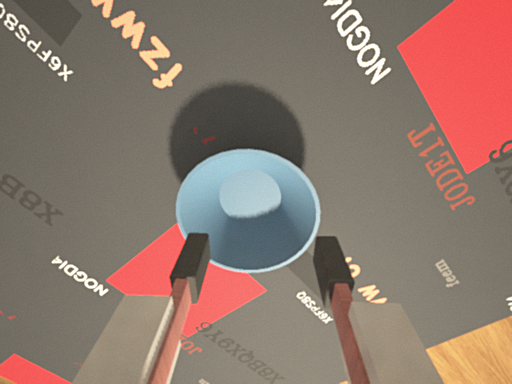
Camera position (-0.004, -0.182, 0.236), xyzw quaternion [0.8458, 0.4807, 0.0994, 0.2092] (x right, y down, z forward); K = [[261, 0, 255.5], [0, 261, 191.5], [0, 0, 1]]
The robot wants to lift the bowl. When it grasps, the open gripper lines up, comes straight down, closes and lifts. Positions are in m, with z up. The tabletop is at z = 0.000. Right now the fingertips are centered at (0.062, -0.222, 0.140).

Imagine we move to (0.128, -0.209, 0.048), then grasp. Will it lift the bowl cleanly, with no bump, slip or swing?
No.
